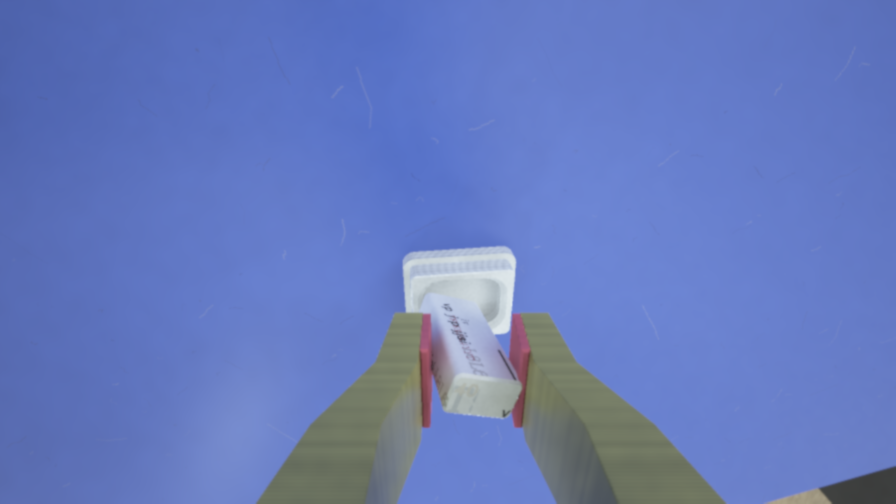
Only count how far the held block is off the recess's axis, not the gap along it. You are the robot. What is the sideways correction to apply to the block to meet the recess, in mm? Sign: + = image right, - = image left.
+5.3 mm

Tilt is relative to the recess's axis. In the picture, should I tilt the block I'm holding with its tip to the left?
No

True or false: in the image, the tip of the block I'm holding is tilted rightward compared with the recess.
False

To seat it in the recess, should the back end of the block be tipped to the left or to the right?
left

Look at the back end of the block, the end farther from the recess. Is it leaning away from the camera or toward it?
Toward it

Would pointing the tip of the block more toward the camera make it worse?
No

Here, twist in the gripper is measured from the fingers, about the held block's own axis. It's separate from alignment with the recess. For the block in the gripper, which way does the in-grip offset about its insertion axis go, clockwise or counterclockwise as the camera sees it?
clockwise

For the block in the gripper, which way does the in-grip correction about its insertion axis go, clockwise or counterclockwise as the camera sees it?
counterclockwise

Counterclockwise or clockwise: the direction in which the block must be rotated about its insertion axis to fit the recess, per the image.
counterclockwise

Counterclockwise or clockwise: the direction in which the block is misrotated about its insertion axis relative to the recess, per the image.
clockwise

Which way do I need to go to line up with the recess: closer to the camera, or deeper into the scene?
Deeper into the scene.

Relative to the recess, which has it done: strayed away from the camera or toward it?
toward
